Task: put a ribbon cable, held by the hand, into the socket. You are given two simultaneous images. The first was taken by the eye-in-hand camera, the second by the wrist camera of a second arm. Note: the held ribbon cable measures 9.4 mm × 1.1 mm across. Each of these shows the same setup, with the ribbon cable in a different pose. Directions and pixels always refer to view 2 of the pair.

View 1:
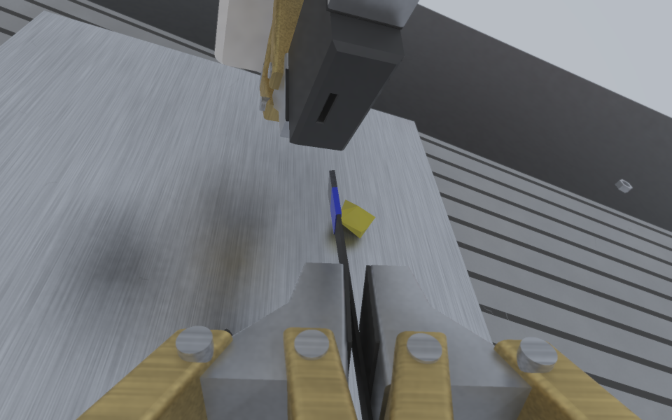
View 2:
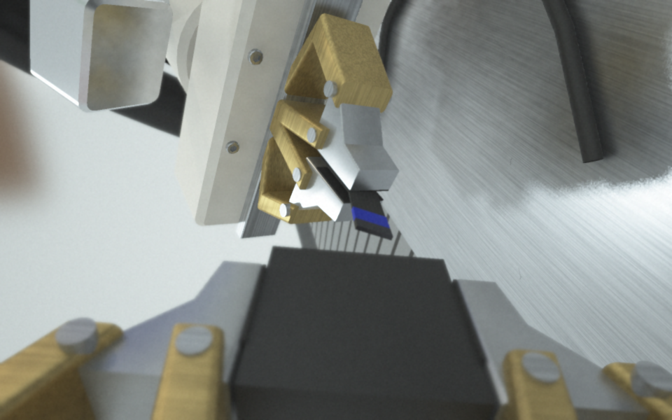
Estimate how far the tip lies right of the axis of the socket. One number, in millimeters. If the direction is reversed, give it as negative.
4.0
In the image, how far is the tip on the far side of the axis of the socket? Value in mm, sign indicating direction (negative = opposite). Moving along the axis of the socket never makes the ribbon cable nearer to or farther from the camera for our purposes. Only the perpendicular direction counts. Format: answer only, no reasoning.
2.4
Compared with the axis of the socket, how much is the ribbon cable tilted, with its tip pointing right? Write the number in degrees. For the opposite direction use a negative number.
4.7
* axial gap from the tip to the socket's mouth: 15.6 mm

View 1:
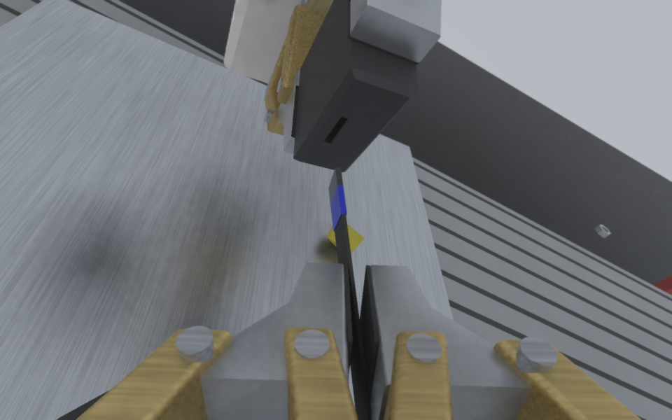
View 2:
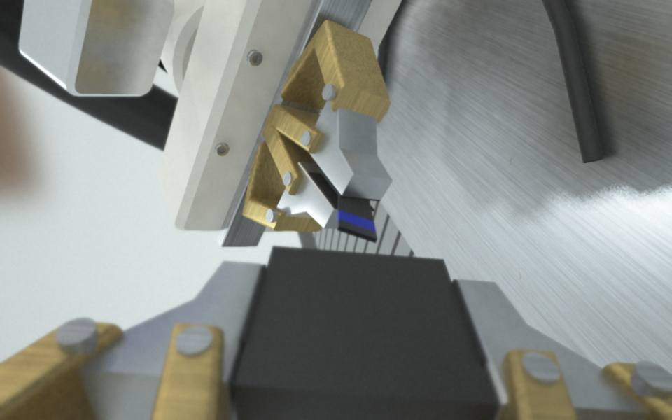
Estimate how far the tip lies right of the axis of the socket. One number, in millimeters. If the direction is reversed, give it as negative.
0.0
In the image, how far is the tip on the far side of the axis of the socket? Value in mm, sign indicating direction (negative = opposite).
0.0
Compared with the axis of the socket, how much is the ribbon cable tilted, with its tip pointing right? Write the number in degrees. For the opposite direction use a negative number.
1.0
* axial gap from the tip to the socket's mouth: 11.9 mm

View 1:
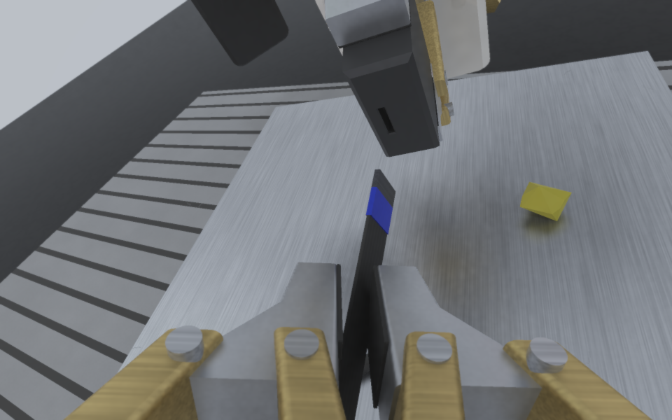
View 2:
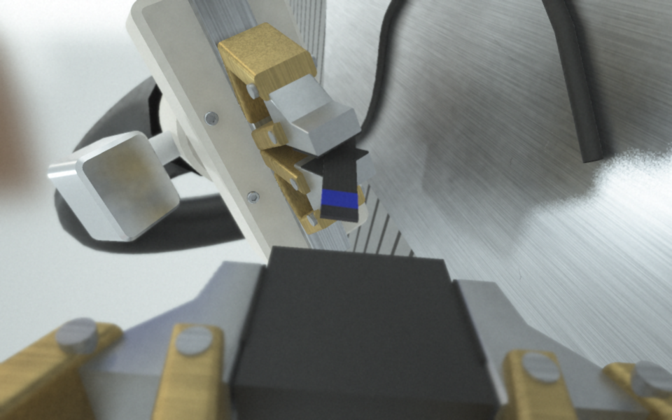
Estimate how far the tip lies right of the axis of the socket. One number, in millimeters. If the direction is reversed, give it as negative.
-4.2
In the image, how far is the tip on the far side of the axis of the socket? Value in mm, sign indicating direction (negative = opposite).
-0.2
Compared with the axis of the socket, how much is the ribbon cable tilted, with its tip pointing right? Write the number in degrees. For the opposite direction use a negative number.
-0.1
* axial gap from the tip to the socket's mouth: 18.6 mm

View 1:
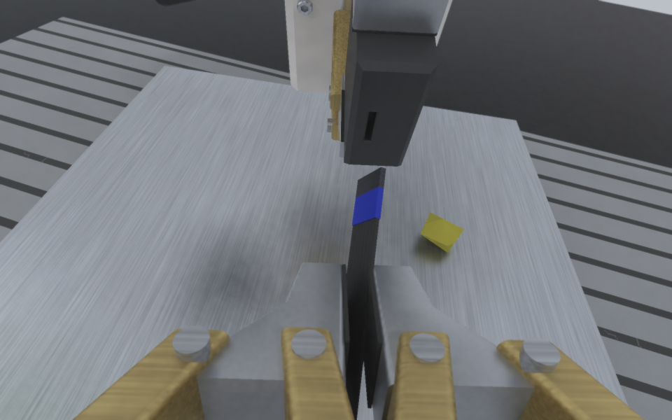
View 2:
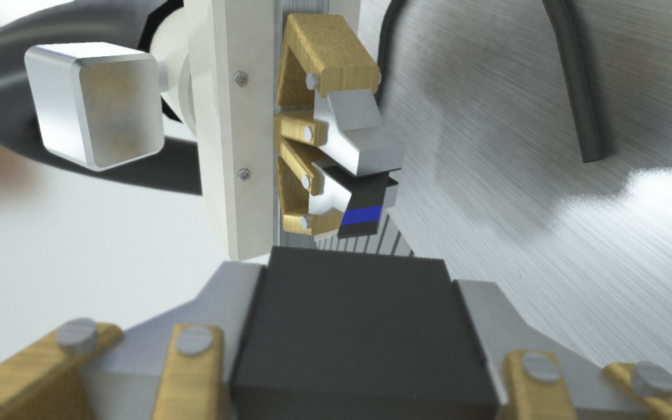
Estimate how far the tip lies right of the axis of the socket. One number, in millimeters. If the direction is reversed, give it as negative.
-0.2
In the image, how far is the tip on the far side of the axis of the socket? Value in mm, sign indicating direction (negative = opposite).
0.0
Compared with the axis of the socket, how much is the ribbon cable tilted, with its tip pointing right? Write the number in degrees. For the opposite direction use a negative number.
-11.1
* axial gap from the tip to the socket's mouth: 11.7 mm

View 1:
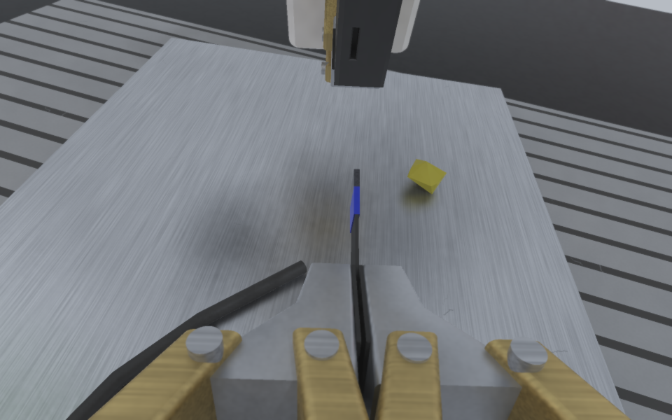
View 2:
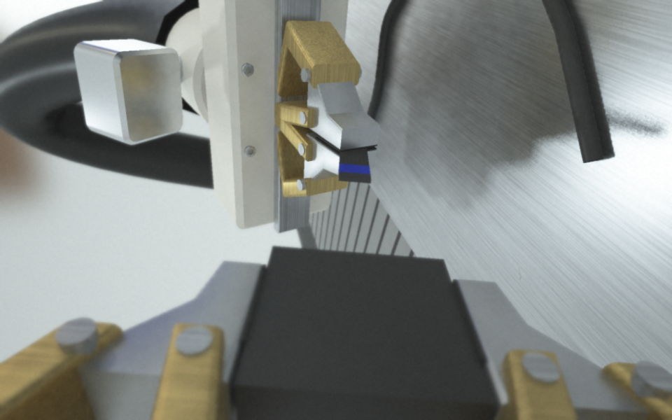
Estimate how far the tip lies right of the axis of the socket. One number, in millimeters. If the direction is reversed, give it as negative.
0.0
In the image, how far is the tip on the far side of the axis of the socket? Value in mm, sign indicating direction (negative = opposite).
0.0
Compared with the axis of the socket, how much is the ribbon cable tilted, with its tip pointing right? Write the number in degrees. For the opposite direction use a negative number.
0.0
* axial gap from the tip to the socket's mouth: 40.3 mm
